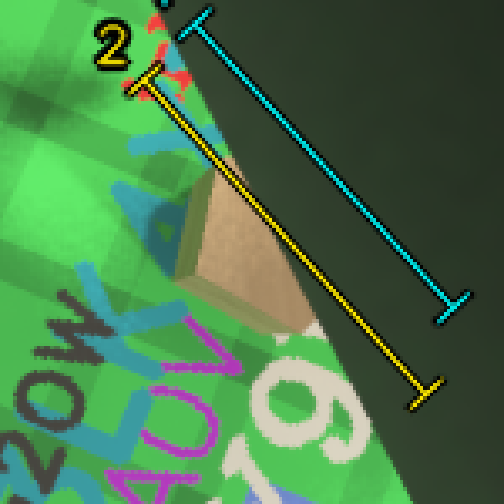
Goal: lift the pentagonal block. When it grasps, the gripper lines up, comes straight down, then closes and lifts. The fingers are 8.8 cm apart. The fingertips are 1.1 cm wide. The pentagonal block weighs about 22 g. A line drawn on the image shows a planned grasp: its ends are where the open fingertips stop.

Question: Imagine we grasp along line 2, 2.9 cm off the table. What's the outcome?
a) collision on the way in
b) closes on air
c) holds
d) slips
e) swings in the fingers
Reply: c
